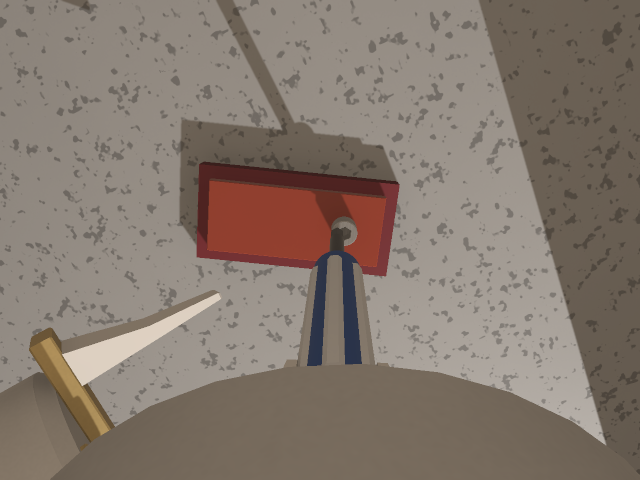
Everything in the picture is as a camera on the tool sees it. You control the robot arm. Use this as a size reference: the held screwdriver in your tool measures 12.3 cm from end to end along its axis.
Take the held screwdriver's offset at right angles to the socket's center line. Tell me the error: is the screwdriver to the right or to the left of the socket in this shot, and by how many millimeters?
To the left, 3.1 millimeters
